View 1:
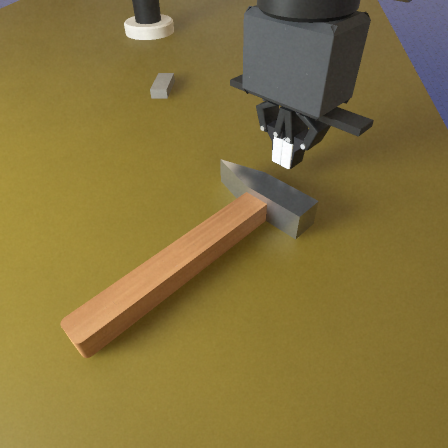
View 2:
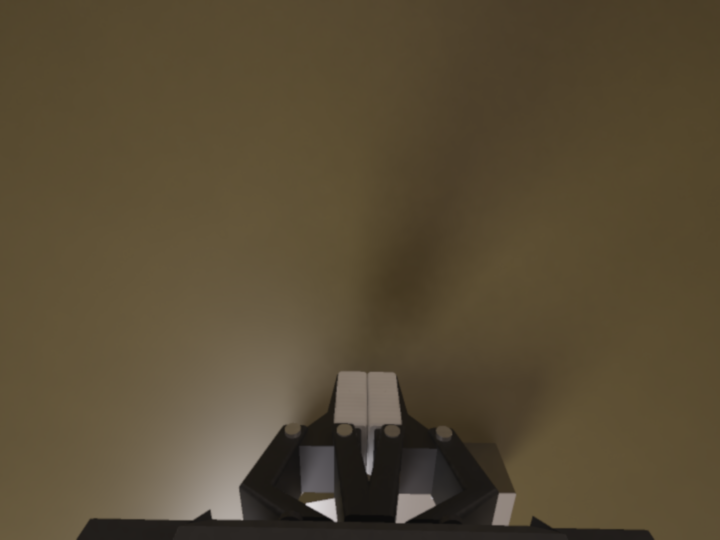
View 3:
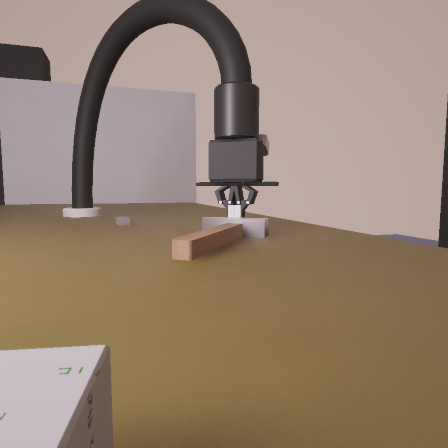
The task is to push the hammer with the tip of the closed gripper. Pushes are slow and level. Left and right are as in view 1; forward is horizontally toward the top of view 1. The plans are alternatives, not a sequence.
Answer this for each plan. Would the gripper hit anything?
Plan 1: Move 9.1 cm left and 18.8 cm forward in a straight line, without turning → No.
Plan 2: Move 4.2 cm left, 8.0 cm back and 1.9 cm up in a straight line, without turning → Yes.
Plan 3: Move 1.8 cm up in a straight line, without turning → No.
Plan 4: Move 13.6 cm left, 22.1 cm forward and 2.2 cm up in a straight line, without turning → No.
